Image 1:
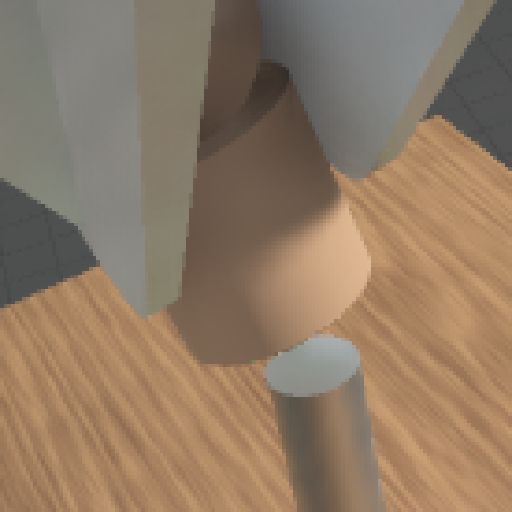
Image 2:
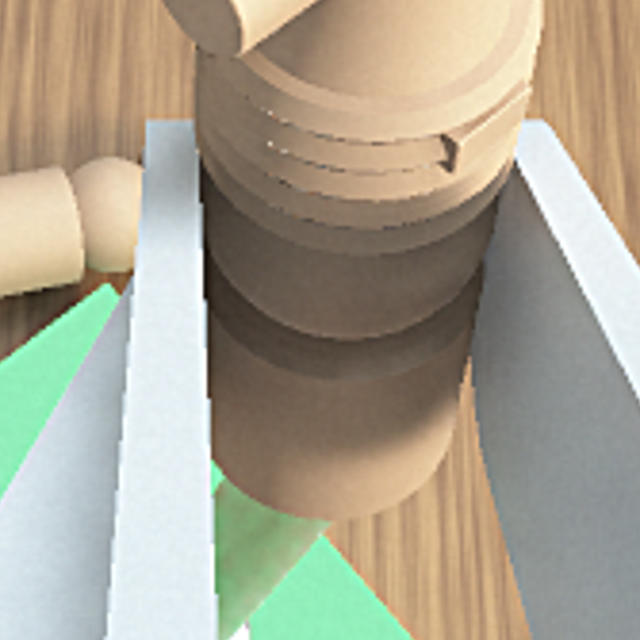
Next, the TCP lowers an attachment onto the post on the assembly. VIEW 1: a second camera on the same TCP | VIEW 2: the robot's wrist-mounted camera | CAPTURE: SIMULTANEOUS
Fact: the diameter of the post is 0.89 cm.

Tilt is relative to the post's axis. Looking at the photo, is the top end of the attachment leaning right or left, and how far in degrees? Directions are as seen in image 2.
Left, 9°
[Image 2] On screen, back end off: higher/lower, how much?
Higher, 11°
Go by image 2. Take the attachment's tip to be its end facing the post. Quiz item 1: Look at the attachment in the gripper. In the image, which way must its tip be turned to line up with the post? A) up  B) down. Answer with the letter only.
A
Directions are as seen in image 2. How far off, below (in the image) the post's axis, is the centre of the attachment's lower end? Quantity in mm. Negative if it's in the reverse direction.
1
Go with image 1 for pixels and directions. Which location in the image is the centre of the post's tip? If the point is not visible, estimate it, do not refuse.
(312, 365)
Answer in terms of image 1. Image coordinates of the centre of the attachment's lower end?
(277, 304)
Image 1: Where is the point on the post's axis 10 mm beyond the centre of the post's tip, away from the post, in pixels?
(294, 277)
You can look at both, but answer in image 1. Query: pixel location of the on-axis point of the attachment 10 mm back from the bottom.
(231, 210)
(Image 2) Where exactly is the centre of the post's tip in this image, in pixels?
(326, 432)
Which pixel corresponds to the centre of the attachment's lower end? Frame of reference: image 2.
(323, 401)
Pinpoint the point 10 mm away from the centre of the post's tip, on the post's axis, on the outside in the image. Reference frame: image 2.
(359, 388)
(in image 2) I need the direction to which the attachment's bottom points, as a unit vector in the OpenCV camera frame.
[0.00, 0.63, 0.78]
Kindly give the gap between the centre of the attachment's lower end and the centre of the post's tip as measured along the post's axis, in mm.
9 mm
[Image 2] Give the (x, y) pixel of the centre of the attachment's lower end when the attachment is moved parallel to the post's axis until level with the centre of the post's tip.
(296, 438)
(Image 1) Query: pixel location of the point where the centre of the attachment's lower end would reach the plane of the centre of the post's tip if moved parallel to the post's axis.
(293, 378)
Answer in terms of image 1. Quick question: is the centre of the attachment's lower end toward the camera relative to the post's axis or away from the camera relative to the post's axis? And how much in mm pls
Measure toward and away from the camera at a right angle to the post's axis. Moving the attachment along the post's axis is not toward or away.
toward, 1 mm
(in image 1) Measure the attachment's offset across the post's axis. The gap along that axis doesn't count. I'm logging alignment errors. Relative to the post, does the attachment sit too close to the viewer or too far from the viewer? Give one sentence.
It sits too close to the viewer.
